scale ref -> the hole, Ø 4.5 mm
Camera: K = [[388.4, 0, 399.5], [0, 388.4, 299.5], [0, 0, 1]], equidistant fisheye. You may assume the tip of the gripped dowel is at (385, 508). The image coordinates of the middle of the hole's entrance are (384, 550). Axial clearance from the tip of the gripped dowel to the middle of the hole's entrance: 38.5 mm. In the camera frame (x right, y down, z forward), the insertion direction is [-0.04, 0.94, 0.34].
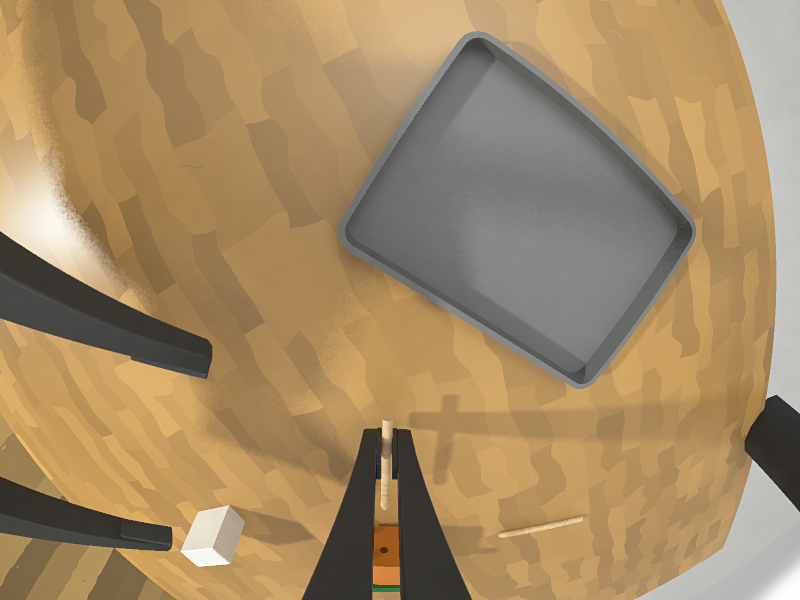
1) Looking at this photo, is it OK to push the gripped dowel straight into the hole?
Yes. It's lined up and straight, so push it straight in.

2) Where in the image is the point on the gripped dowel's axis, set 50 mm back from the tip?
(387, 431)

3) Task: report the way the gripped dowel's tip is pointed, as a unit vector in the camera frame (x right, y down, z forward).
[-0.04, 0.94, 0.34]

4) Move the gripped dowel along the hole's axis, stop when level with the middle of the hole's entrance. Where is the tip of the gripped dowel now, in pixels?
(384, 550)
